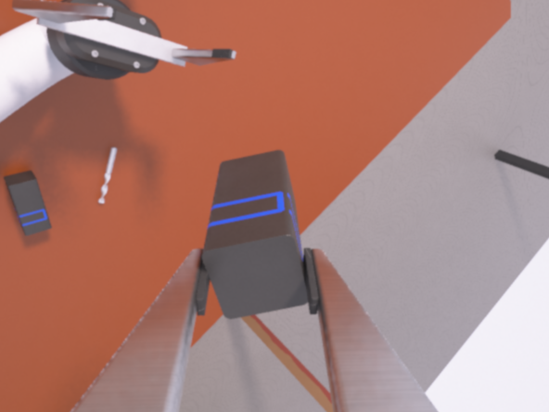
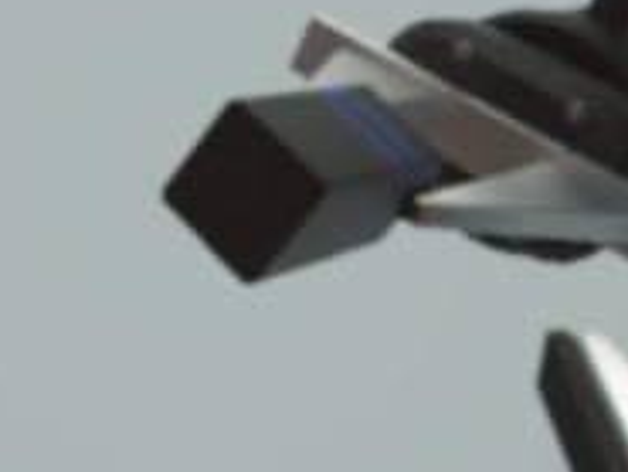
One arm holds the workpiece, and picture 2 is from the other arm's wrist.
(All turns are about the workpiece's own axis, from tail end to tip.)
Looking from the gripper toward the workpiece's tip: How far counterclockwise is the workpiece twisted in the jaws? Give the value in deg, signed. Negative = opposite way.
14

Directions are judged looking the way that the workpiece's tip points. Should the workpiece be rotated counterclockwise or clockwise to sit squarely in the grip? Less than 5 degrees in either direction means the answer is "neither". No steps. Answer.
Clockwise

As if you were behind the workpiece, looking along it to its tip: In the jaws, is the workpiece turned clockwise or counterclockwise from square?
Counterclockwise

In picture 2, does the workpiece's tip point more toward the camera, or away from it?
Toward
